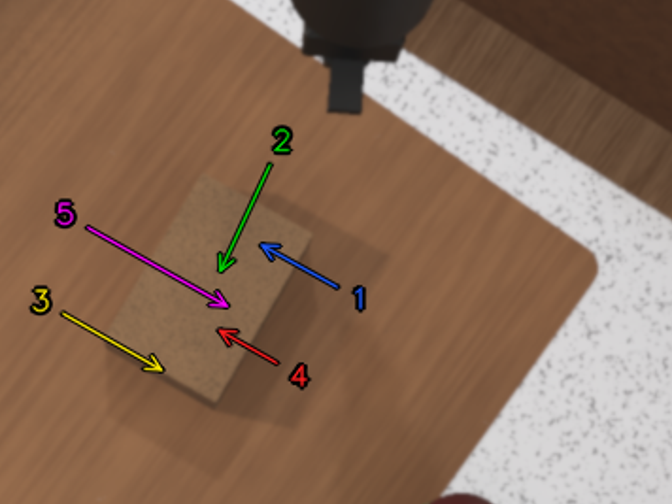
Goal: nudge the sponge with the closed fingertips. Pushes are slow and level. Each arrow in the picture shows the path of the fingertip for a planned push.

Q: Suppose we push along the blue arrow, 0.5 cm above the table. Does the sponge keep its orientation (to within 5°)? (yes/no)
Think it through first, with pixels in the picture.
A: The push goes from [337, 287] to [262, 245].
In the picture, it goes mostly left.
The center of mass is at [208, 291].
The push's line passes above the center of mass.
Pushing left, above the center of mass, turns it counterclockwise.
Answer: no
